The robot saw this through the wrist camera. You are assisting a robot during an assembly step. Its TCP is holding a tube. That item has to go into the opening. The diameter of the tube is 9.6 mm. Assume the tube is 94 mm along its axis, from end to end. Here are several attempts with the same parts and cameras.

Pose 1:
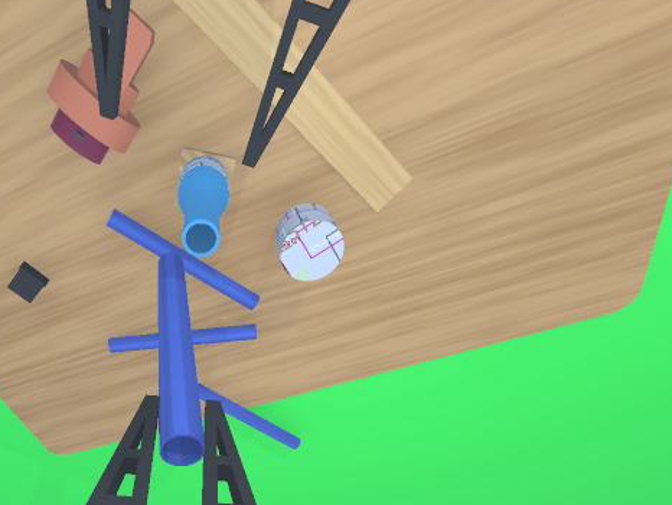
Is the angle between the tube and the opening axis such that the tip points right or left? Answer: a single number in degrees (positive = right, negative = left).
-6
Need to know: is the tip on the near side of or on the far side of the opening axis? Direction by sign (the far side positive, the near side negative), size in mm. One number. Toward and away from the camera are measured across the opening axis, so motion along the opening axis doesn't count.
8.2
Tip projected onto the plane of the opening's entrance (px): (172, 256)

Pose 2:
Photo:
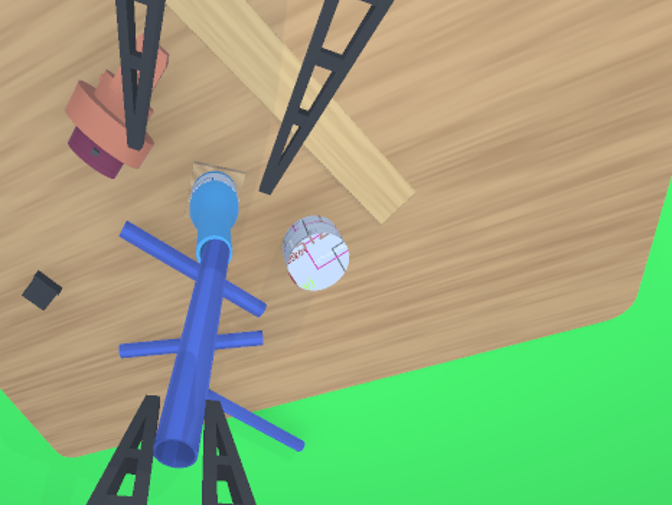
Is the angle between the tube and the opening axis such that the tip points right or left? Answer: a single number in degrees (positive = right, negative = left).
6
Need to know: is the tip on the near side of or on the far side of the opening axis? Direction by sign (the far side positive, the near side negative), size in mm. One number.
-5.8
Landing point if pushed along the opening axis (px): (216, 238)

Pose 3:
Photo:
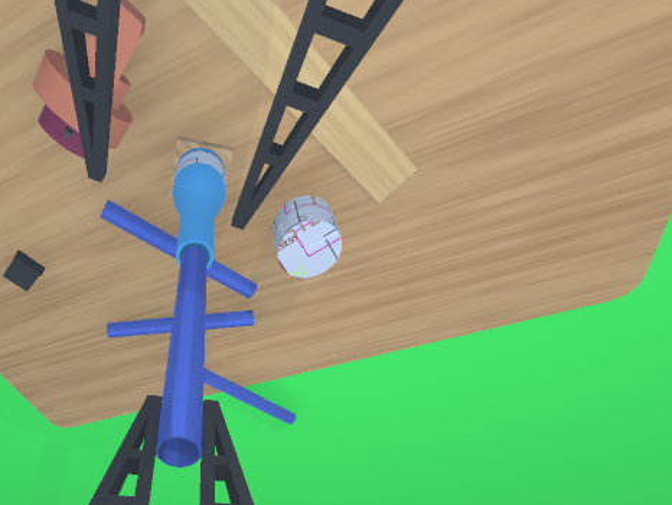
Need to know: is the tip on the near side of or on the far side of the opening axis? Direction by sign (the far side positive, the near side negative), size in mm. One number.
-0.4
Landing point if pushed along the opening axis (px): (194, 255)

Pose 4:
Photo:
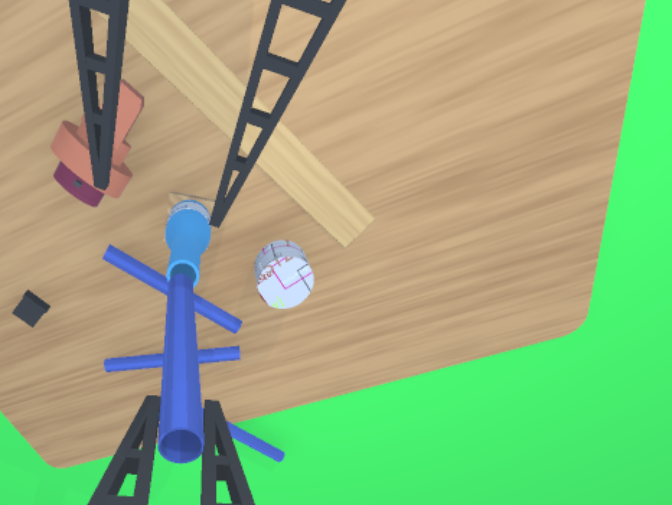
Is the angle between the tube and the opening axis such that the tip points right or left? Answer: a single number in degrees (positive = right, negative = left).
-3
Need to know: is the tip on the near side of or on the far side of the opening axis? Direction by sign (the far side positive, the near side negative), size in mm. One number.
-5.8
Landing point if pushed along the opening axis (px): (183, 262)

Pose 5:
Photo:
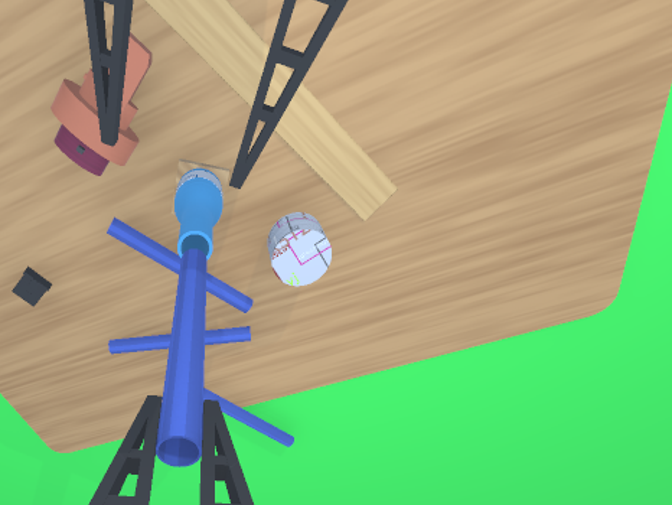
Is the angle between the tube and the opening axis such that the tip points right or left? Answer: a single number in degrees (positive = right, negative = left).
0
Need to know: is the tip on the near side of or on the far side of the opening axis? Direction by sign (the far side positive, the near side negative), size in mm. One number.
-1.9
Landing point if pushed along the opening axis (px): (195, 243)

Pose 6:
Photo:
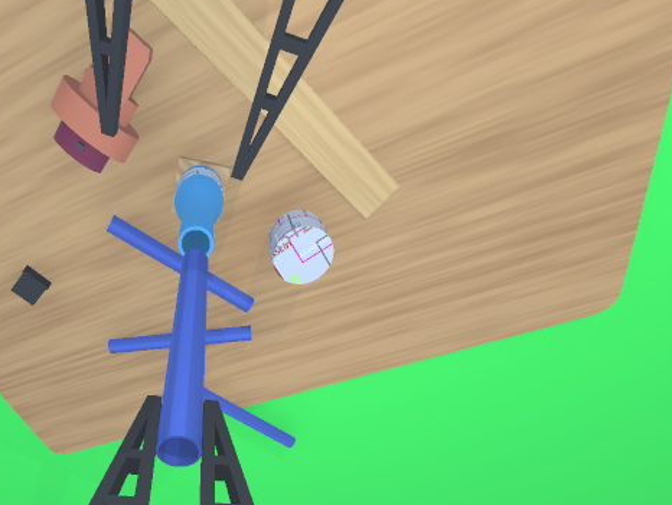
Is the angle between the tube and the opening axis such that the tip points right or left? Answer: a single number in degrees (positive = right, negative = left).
0
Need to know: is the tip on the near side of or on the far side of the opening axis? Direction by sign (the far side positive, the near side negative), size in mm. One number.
0.3
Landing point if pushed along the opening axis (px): (196, 245)

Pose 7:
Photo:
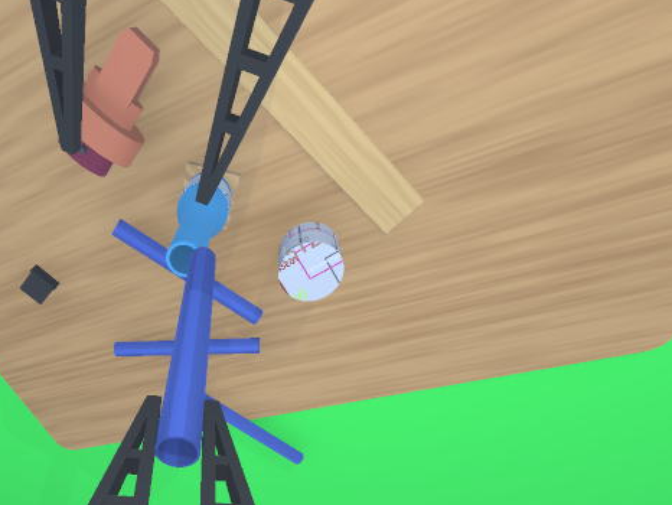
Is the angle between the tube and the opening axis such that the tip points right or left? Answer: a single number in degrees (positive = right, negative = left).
-4
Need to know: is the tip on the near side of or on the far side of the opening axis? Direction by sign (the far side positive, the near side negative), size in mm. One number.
-4.1
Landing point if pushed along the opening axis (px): (203, 256)

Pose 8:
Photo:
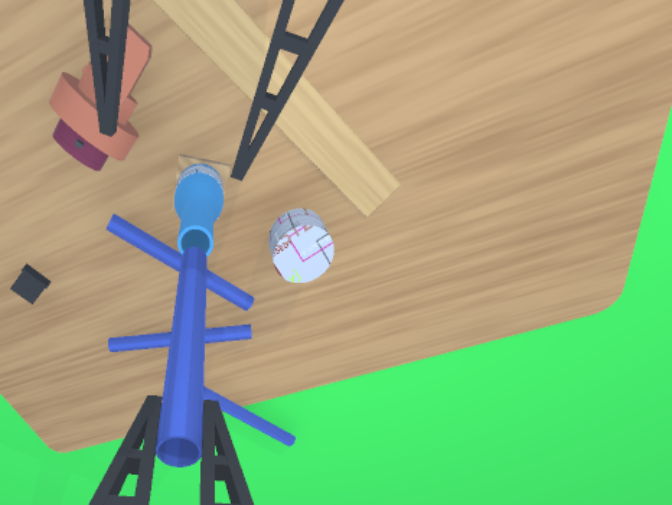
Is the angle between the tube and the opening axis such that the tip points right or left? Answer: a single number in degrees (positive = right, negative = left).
0
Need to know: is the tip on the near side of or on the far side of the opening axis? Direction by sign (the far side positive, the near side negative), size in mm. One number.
0.0
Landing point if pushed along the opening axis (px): (195, 243)
